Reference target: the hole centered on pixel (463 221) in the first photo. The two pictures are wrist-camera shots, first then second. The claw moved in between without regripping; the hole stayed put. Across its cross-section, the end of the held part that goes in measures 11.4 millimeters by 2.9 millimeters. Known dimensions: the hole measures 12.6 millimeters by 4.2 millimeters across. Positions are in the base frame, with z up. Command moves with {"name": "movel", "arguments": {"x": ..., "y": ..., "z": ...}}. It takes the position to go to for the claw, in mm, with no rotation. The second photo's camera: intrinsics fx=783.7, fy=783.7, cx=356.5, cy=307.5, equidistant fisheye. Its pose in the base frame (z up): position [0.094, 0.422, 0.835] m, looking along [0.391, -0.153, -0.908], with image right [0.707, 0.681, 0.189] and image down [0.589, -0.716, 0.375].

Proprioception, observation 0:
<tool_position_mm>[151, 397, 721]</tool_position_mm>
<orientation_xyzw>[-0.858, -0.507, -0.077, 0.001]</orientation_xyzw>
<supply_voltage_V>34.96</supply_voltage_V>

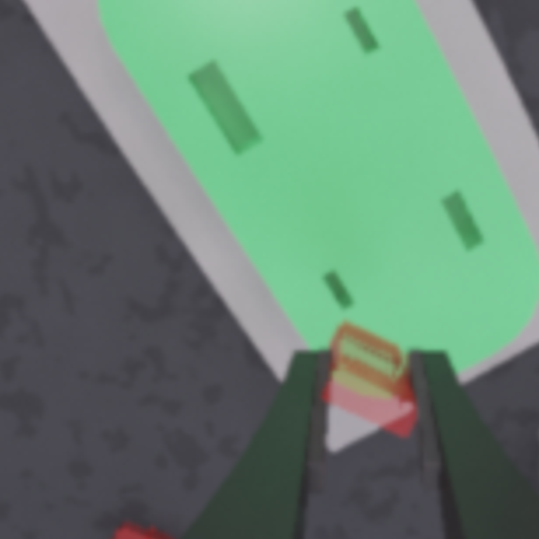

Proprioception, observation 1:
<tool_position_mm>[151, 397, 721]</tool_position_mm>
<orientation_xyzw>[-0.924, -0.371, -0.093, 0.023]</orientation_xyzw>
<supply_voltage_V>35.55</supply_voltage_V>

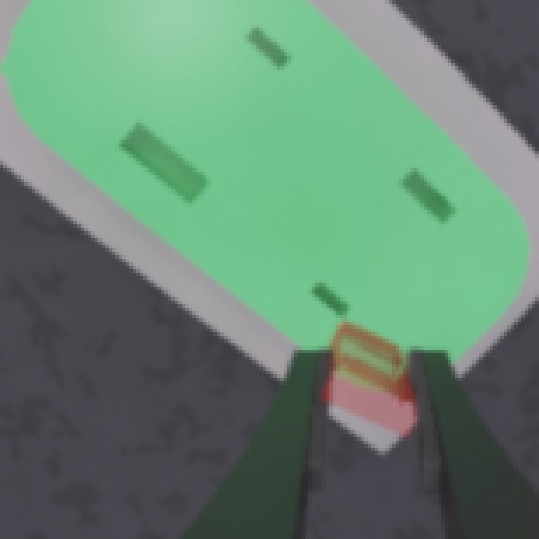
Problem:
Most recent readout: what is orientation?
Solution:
[-0.924, -0.371, -0.093, 0.023]
